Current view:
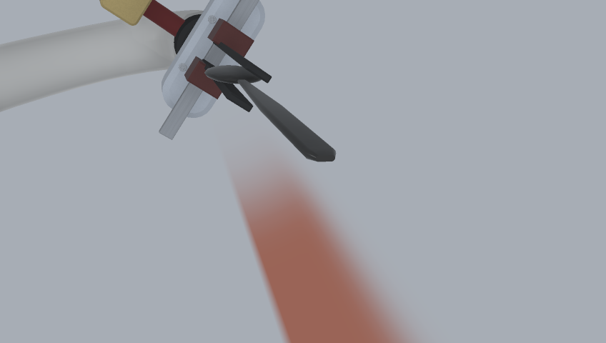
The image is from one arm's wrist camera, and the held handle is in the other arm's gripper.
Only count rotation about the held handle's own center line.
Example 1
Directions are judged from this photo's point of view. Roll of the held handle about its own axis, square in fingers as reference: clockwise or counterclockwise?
counterclockwise
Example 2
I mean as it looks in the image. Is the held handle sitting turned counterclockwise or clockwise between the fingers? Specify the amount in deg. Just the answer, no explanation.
31.8° counterclockwise
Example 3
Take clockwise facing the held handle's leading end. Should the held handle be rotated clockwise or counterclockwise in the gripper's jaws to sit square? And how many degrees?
31.8° clockwise
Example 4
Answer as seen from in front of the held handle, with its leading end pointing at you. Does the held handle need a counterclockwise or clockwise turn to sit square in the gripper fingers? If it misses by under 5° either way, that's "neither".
clockwise
